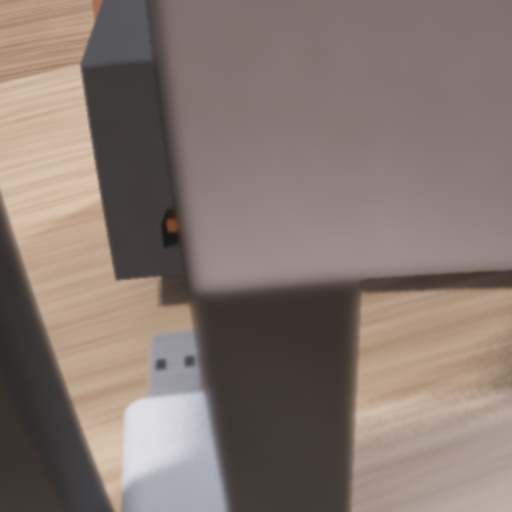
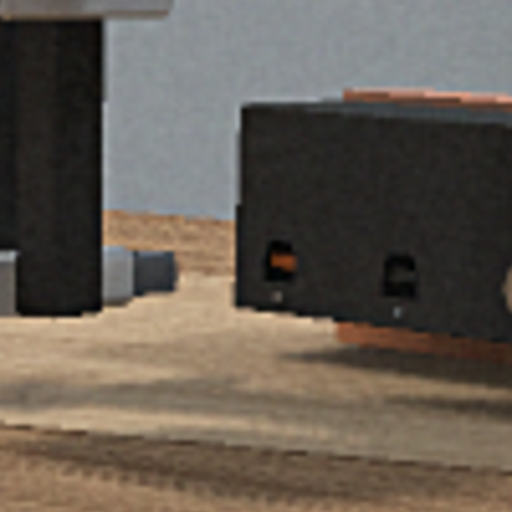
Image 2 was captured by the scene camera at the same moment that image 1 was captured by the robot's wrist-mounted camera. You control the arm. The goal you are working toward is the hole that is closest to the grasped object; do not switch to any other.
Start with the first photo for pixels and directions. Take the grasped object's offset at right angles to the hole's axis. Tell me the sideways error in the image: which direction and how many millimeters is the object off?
Left, 1.1 mm
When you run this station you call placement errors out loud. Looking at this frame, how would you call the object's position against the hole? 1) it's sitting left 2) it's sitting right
1
